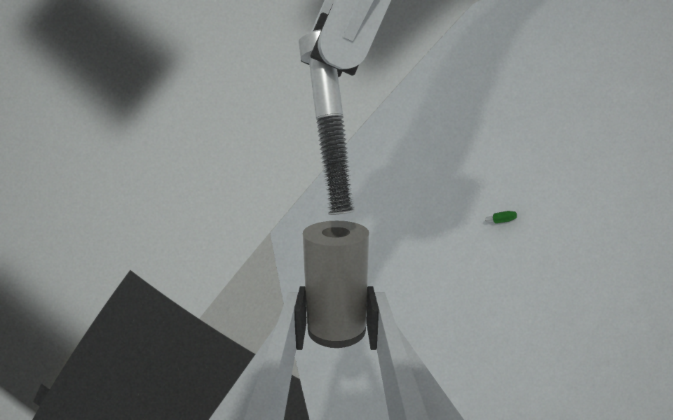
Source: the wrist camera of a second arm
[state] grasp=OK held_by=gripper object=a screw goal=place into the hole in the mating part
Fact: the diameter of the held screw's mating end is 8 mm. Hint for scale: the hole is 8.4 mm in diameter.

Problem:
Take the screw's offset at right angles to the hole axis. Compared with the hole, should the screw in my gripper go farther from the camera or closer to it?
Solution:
It should go farther from the camera.
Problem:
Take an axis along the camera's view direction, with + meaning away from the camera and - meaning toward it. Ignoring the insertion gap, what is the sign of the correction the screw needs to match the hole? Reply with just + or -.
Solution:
+
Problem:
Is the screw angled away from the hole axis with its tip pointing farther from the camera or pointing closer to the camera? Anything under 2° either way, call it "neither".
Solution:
closer
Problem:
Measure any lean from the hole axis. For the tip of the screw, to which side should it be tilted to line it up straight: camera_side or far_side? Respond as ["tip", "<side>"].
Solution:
["tip", "far_side"]
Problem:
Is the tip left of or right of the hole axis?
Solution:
right
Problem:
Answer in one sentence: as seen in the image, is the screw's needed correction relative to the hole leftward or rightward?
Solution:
Its needed correction is leftward.
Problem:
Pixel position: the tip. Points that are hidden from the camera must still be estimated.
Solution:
(341, 213)
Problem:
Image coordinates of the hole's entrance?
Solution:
(335, 232)
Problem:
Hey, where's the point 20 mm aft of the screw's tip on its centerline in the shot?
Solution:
(332, 142)
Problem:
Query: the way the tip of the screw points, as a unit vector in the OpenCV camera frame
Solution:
[0.13, 0.99, 0.06]
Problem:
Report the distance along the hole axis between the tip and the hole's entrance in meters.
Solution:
0.0075 m
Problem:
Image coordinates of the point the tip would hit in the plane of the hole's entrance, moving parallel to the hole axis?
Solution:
(341, 237)
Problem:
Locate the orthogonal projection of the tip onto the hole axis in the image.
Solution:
(335, 208)
